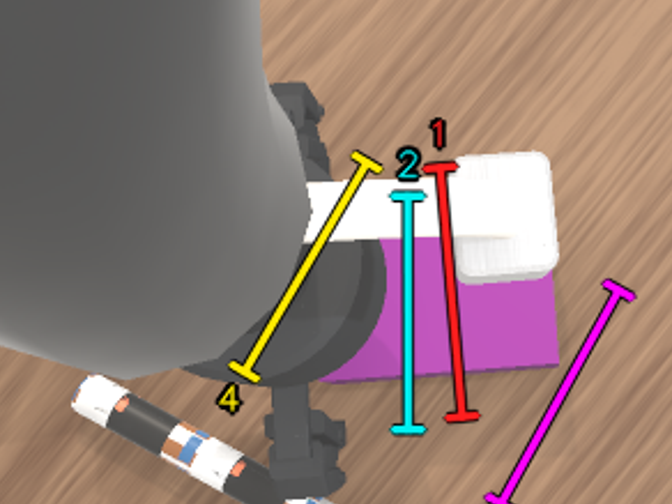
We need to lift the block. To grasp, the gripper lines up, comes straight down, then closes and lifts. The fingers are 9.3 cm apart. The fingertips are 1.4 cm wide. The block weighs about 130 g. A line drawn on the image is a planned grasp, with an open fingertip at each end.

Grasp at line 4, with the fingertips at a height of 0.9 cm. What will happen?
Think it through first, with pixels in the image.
Open fingertips: (244, 371) and (366, 162)
Way in: clear.
The fingers overlap it by 2.2 cm from their tips.
They meet a corner or a slope.
That's too steep for friction to hold.
Answer: It slips out as the fingers close.
